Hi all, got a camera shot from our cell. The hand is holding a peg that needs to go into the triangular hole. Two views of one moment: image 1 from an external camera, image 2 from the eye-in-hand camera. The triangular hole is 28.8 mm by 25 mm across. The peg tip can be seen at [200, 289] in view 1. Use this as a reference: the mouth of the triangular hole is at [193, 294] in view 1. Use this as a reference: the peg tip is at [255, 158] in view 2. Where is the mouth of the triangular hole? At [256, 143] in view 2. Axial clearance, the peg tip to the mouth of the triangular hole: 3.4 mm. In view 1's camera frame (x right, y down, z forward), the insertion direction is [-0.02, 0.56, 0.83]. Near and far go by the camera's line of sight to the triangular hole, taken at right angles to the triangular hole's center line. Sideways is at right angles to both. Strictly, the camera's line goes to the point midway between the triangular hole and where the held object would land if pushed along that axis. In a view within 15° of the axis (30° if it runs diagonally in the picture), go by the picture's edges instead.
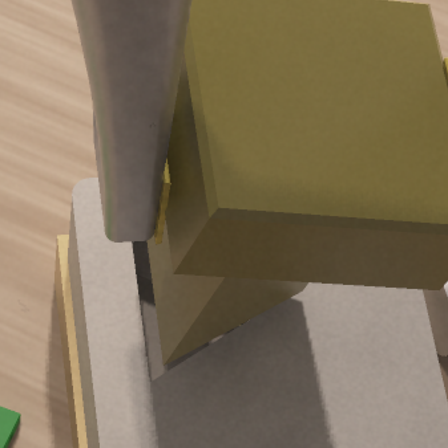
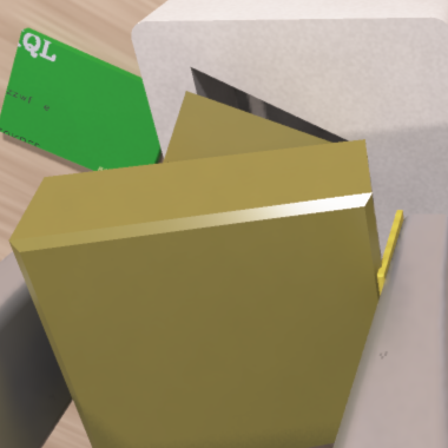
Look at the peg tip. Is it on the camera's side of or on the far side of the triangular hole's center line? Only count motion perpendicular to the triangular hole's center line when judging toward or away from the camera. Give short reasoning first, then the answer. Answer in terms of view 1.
View 1: tip at [200, 289], triangular hole at [193, 294]
View 2: tip at [255, 158], triangular hole at [256, 143]
Let g be the gap along the axis, d the offset away from view 1's camera, and s the offset to the right in view 1
s ≈ 1.0 mm
In view 1 it looks 1.0 mm out along the axis: 0.5 g + 0.87 d = 1.0
In view 2 it looks 2.1 mm out along the axis: 0.54 g - 0.78 d - 0.32 s = 2.1
Solving: g = 3.4 mm, d = -0.8 mm
=> Camera's side

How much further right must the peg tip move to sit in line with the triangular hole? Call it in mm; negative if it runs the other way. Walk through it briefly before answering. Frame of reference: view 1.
Tip at [200, 289], triangular hole at [193, 294]
Gap along the axis ≈ 3.4 mm
Pushed straight in, it lands at [198, 300]
Its miss has a component of 6.3 px right
Scale that way ≈ 6.57 px/mm
Offset = 6.3 / 6.57 = 1.0 mm
=> -1.0

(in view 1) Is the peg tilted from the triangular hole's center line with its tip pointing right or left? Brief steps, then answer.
Tip at [200, 289]
50 mm back along its center line: [326, 104]
If it were straight, that would be at [236, 99]
The difference has a component of 89.3 px right
At about 7.74 px/mm, that's 89.3 / 7.74 = 11.5 mm
Its back end leans asin(11.5 / 50) = 13° that way, so its tip points left
=> Left

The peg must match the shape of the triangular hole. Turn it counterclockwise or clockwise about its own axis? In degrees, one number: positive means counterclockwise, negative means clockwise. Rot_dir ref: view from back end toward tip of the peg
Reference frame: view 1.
0

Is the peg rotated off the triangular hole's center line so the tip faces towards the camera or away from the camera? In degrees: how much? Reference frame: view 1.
3° towards

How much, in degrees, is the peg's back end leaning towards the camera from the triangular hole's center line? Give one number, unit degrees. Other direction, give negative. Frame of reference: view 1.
-3
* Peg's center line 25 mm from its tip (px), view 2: [246, 236]
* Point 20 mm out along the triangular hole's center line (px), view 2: [217, 202]
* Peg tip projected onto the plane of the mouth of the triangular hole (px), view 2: [261, 148]
